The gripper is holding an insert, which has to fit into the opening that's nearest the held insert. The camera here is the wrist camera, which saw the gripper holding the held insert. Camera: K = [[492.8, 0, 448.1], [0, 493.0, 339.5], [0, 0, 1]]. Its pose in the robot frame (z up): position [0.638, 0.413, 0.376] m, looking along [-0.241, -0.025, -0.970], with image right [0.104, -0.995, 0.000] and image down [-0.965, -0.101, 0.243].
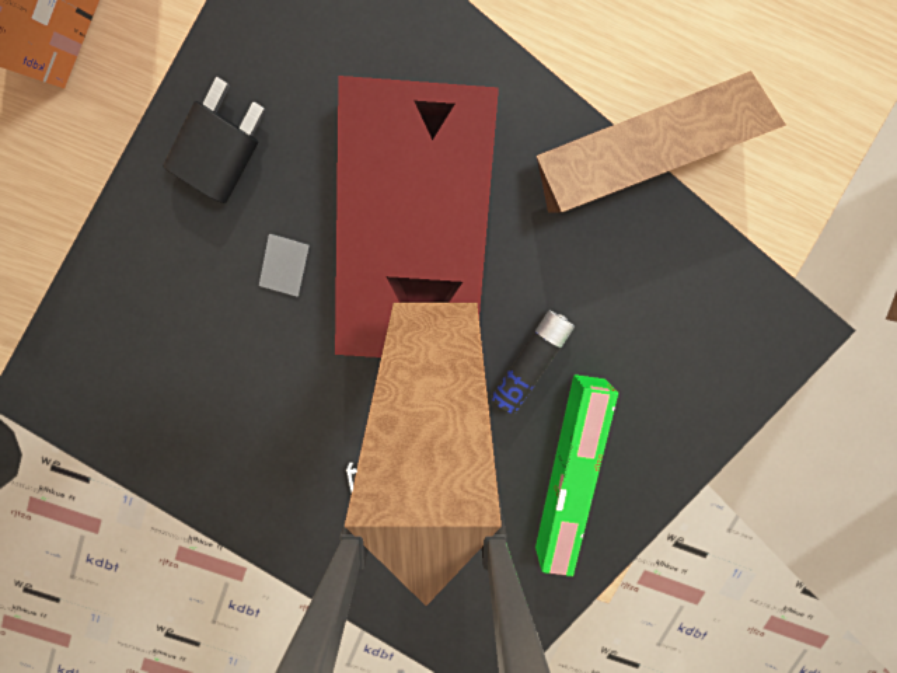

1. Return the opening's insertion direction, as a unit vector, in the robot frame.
[0.00, 0.00, -1.00]
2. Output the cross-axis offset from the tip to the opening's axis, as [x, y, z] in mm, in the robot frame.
[1.6, 7.9, 0.0]
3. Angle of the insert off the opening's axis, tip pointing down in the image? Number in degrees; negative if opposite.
-16.5
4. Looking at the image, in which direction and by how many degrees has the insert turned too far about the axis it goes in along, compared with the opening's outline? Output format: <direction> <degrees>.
counterclockwise 3.9
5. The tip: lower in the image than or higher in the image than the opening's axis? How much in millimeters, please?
lower, 2.4 mm
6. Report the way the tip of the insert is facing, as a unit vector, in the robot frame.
[0.28, 0.03, -0.96]
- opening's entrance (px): (423, 301)
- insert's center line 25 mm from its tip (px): (434, 353)
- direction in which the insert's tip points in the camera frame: [0.00, -0.51, 0.86]
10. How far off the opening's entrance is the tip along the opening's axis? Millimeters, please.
Unclear from nearly end-on: roughly 41 to 69 mm. A look from the side would settle it.
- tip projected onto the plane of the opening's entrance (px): (437, 305)
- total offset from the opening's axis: 8.0 mm
